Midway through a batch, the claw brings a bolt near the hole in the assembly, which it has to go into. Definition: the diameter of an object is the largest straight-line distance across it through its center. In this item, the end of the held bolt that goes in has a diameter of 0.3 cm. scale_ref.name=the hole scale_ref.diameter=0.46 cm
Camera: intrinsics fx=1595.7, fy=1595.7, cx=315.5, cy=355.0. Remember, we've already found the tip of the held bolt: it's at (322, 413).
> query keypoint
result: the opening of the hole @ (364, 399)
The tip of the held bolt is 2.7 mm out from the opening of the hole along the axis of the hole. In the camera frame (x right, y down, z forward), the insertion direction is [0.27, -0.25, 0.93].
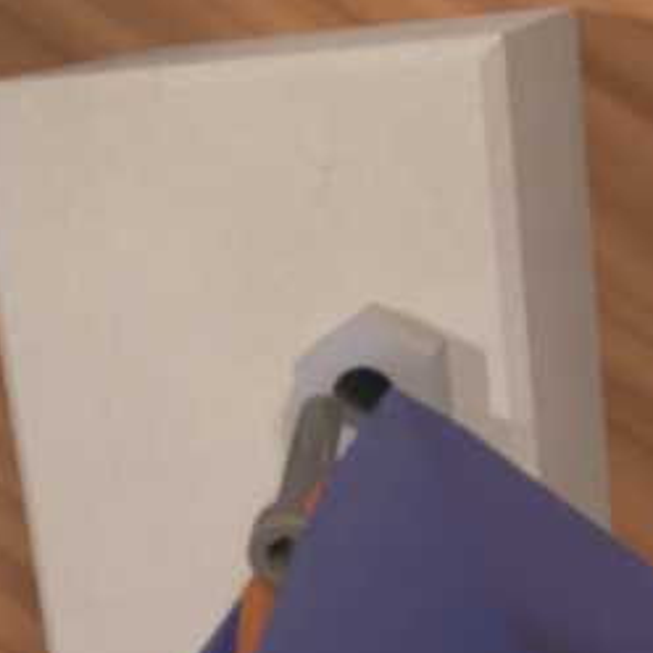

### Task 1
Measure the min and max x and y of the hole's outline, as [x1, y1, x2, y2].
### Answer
[331, 366, 398, 432]
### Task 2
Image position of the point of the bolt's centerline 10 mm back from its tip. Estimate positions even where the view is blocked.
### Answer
(305, 483)
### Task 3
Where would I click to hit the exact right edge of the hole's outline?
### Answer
(398, 402)
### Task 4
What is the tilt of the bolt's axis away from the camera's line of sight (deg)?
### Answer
25 degrees
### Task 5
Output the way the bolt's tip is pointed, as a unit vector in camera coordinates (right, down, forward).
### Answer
[0.10, -0.38, 0.92]
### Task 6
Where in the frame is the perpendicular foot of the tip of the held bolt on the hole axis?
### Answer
(354, 411)
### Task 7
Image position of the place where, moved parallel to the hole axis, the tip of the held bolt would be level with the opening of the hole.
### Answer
(333, 402)
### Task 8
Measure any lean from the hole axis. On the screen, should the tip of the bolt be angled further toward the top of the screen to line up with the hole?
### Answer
No
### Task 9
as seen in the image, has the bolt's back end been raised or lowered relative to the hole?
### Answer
it's been lowered.
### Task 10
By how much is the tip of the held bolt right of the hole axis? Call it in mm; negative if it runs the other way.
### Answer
-2.2
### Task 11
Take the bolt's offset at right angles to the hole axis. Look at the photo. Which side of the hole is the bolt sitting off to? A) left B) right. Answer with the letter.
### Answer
A
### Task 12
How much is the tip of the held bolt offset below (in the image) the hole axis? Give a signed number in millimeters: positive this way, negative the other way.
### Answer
0.4
